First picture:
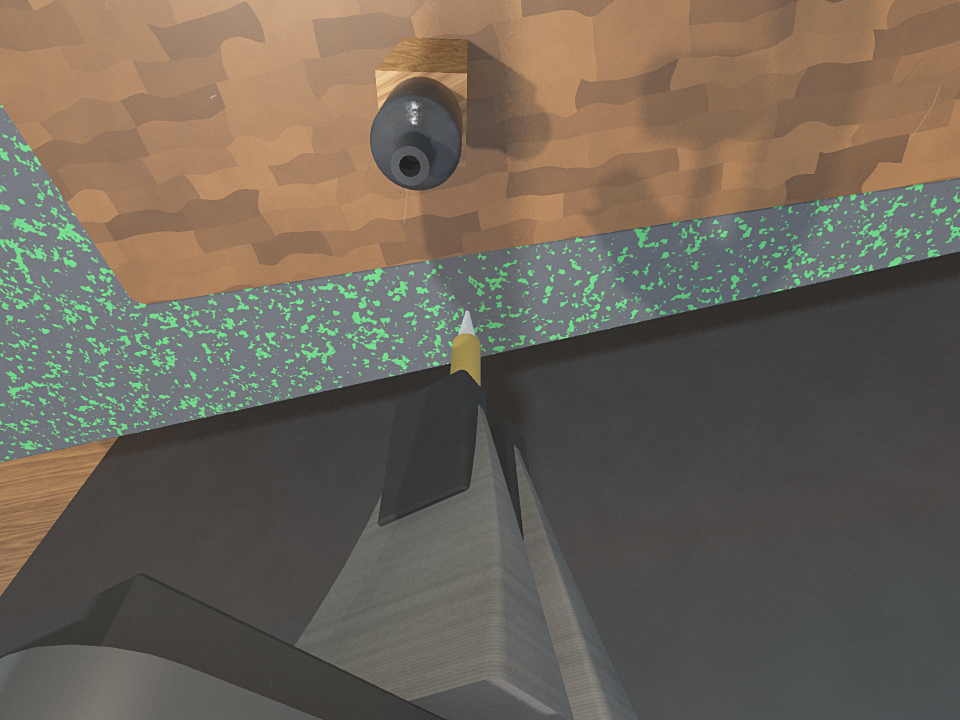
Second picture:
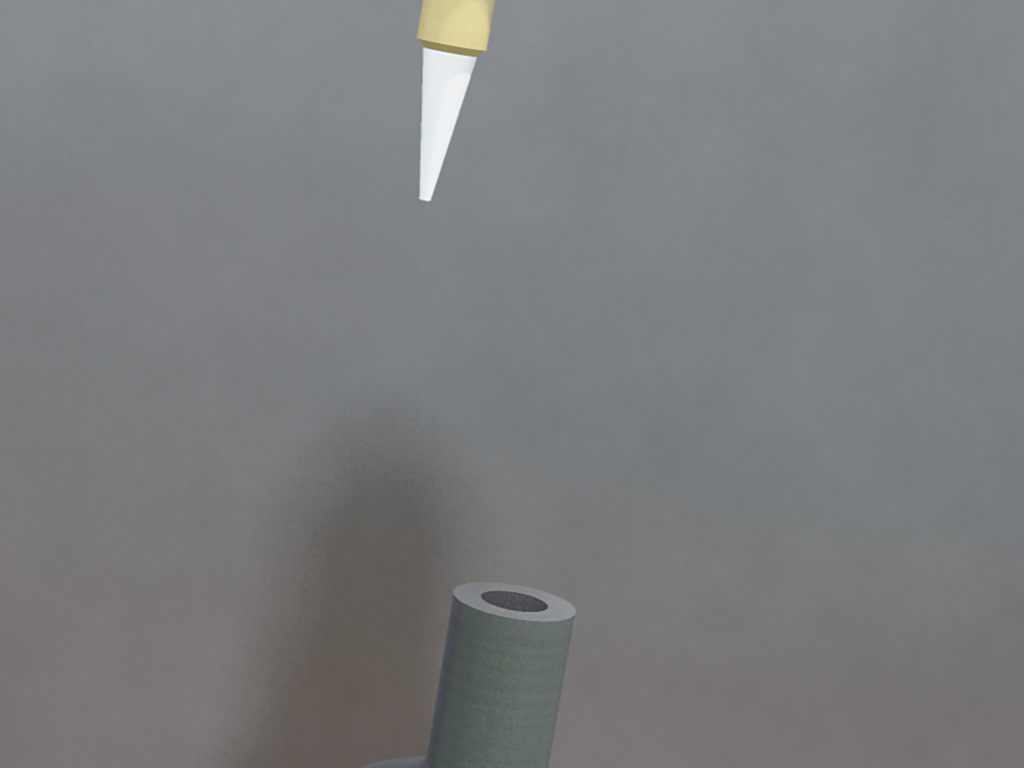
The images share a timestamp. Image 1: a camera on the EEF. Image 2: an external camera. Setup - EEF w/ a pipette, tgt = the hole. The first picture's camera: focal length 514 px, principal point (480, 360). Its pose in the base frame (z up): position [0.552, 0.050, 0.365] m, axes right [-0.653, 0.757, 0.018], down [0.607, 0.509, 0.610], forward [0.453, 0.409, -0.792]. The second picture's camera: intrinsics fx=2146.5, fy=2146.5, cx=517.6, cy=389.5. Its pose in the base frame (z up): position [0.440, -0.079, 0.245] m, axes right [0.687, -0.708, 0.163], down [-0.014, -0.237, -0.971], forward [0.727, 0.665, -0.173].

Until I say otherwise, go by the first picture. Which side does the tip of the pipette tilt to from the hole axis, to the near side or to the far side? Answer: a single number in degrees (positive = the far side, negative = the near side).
1
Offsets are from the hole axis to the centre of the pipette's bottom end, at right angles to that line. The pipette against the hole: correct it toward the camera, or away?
toward the camera
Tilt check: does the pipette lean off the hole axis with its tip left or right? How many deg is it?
Right, 1 degree
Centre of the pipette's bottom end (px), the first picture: (467, 312)
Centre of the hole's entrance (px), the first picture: (409, 166)
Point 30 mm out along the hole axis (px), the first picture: (400, 197)
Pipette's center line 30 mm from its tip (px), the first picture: (465, 366)
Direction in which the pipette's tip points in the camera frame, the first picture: [0.00, -0.59, 0.80]
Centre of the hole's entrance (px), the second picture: (514, 601)
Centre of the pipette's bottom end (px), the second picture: (424, 199)
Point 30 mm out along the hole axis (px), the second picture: (560, 330)
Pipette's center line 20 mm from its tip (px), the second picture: (453, 35)
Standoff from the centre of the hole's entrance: 37.9 mm
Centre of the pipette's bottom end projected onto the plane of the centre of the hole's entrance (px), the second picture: (377, 498)
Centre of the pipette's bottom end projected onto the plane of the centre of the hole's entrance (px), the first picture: (467, 260)
